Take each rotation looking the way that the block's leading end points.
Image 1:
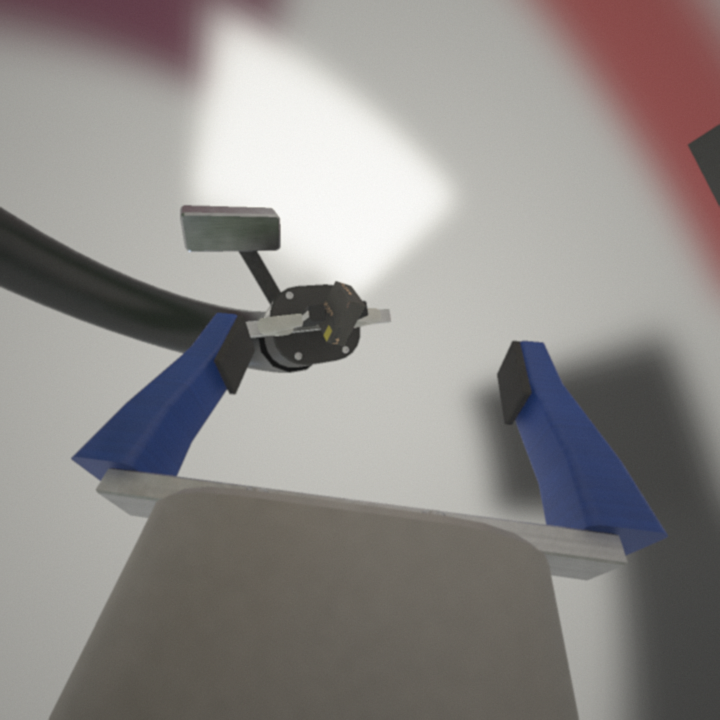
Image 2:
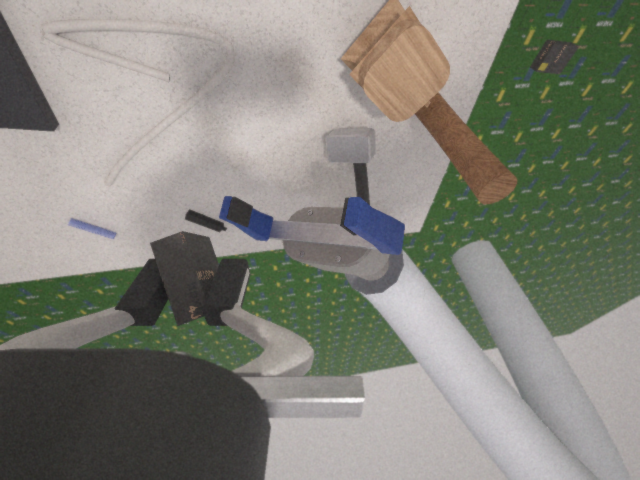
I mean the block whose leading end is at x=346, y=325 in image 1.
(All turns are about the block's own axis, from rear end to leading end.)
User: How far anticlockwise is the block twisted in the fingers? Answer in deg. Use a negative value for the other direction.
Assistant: 20

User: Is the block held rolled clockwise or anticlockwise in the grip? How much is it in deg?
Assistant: anticlockwise, 20°

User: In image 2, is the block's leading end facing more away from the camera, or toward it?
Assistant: away

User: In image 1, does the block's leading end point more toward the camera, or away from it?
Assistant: toward
